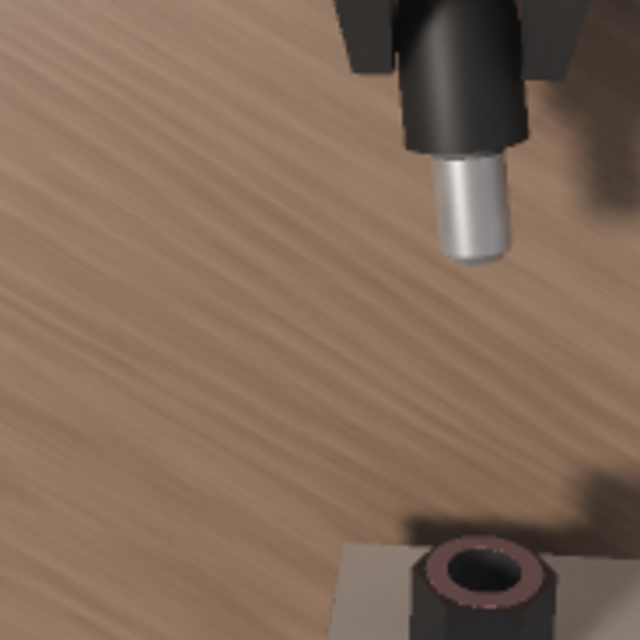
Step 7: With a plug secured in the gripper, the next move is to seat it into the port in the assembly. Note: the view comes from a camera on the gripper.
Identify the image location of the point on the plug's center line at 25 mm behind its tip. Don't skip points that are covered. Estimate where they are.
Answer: (458, 48)
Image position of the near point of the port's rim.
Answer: (483, 593)
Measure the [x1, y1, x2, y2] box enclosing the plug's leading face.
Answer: [451, 250, 502, 265]
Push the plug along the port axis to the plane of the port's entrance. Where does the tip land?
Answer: (465, 547)
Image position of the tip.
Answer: (477, 257)
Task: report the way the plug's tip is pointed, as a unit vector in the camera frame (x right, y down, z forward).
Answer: [0.09, 0.99, 0.11]
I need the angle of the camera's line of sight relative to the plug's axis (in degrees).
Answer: 74°
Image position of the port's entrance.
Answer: (484, 570)
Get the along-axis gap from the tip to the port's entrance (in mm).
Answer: 38.0 mm
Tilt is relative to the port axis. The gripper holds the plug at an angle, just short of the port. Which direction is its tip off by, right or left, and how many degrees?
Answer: Right, 7 degrees
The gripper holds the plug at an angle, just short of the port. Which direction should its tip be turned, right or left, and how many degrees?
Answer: Left, 7 degrees
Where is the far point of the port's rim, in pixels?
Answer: (484, 548)
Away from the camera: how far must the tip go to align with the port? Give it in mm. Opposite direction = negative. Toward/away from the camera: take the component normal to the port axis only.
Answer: -4.5
